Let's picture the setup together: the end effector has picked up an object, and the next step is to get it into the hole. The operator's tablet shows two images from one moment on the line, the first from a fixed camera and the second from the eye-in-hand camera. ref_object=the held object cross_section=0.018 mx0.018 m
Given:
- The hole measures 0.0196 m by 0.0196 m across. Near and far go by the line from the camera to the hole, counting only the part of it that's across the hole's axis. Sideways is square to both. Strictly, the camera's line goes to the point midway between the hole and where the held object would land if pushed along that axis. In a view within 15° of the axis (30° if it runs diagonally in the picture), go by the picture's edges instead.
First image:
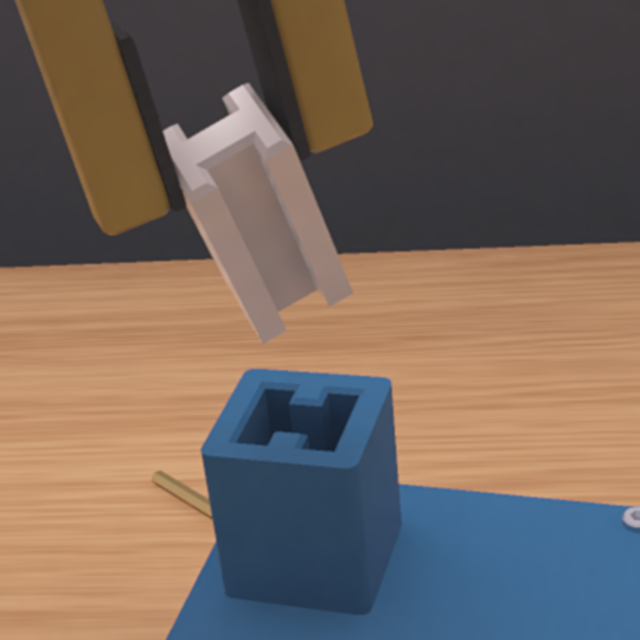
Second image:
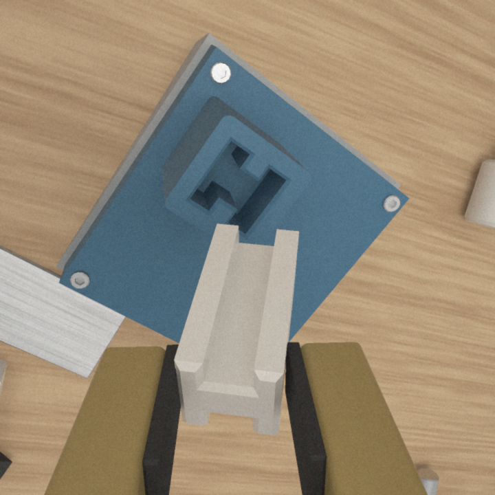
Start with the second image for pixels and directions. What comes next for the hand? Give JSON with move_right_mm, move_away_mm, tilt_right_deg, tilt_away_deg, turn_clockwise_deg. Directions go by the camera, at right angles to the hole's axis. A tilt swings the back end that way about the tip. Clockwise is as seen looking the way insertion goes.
{"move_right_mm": 2.9, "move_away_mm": -5.1, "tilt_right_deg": 22, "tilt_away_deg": -7, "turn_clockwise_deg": 37}
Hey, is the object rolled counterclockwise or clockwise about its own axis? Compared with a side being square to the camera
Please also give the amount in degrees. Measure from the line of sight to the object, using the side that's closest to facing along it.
Counterclockwise, 7.4°
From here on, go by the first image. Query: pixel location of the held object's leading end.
[289, 290]
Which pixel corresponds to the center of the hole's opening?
[297, 415]
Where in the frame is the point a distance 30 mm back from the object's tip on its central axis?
[237, 177]
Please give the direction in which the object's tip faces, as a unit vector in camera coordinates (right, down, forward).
[0.36, 0.54, 0.76]
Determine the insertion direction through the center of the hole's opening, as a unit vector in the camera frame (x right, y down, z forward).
[0.15, 0.82, 0.55]
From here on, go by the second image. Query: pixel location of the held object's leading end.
[257, 255]
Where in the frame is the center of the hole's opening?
[239, 190]
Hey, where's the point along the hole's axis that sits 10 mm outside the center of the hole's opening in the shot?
[245, 202]
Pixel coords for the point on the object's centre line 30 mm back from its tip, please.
[236, 359]
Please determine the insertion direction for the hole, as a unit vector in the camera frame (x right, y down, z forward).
[-0.17, -0.40, 0.90]
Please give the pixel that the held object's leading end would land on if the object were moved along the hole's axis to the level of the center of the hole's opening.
[237, 210]
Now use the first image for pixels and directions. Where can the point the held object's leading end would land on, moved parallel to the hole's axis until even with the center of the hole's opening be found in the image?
[305, 431]
